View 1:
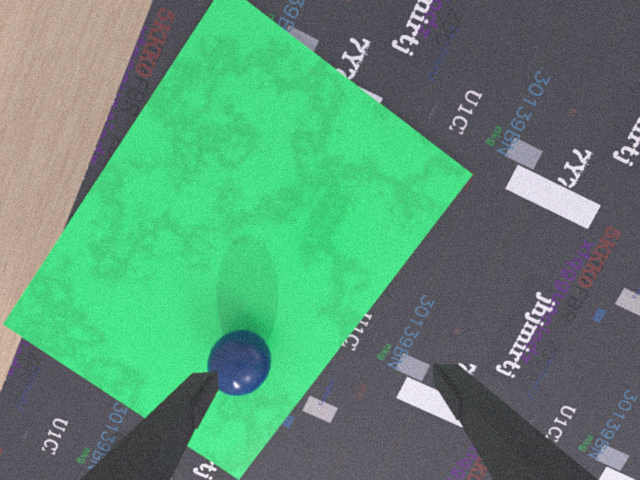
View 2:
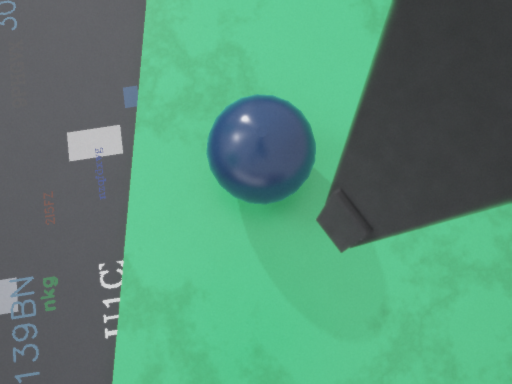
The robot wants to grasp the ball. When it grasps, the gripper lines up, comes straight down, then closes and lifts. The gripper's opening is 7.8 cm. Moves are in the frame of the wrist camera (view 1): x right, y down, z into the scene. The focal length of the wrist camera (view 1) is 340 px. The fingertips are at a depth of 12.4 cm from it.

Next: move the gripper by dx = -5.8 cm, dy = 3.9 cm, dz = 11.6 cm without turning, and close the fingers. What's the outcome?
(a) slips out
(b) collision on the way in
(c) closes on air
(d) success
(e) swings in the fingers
d

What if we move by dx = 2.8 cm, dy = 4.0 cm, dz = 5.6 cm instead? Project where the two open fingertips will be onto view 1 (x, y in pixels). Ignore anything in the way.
(302, 411) and (449, 407)

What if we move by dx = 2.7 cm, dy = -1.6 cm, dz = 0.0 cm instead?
(293, 336) and (507, 328)

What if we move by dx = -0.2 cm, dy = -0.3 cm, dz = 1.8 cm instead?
(225, 355) and (412, 349)

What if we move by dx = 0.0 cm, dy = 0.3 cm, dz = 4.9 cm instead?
(247, 346) and (400, 341)
